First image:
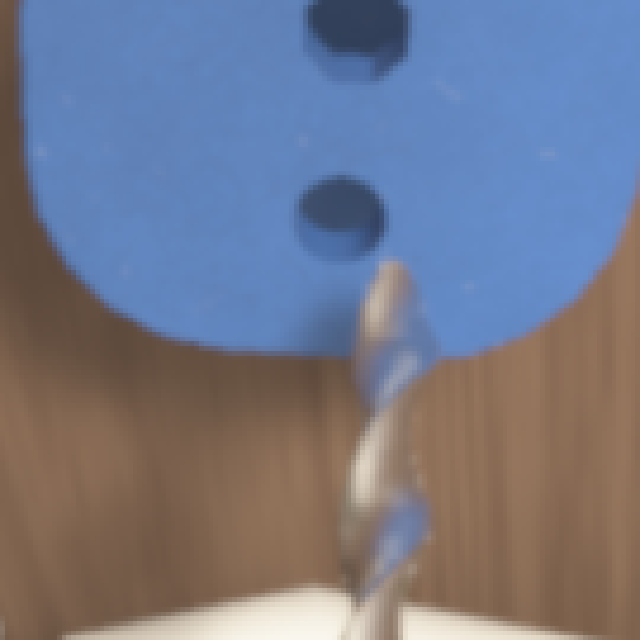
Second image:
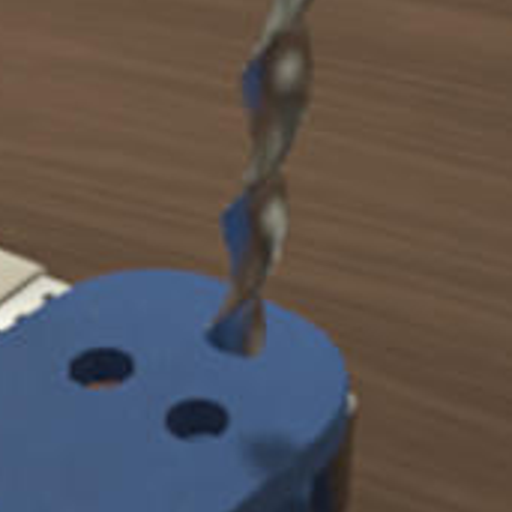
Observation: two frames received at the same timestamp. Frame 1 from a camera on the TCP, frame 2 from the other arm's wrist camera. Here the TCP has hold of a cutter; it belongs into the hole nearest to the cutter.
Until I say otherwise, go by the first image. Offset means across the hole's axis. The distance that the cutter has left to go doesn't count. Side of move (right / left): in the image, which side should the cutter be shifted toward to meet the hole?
Left

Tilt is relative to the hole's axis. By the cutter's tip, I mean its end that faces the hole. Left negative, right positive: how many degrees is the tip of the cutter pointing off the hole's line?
5°

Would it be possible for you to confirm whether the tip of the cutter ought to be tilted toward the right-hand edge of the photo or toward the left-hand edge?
It ought to be tilted toward the left-hand edge.

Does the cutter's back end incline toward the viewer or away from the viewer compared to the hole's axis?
away

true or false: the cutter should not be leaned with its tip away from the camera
false

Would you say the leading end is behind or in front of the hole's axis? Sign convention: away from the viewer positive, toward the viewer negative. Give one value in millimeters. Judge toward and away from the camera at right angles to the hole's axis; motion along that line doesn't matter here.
2.0

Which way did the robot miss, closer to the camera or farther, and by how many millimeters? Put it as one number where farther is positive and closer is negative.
+2.0 mm
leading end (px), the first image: (400, 293)
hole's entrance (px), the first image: (340, 220)
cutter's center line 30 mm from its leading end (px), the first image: (380, 609)
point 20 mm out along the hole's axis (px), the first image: (342, 357)
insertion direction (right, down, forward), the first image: [0.01, -0.67, 0.74]
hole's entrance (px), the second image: (197, 419)
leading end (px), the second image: (232, 344)
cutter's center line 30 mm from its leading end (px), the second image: (270, 114)
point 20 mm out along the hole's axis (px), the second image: (190, 263)
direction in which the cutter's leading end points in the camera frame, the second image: [-0.02, 0.67, 0.75]
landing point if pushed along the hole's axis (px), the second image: (233, 403)
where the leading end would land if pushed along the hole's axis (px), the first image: (397, 241)

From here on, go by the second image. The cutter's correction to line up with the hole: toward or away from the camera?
Toward

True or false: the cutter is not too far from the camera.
False
